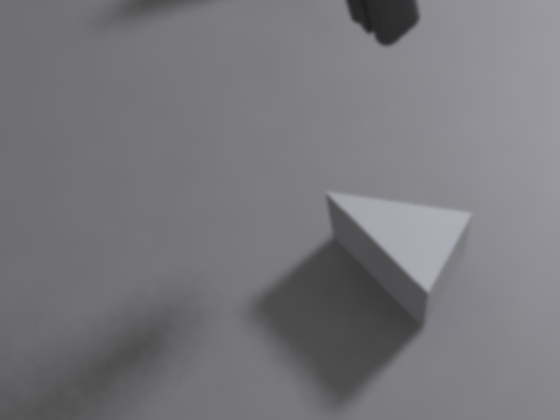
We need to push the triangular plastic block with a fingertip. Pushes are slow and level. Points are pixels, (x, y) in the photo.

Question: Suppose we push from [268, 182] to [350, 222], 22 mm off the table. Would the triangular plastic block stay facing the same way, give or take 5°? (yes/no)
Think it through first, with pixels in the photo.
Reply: In the photo, it goes mostly right.
The center of mass is at [407, 252].
The push's line passes through the center of mass.
Pushing right, through the center of mass, slides it with almost no turn.
Answer: yes
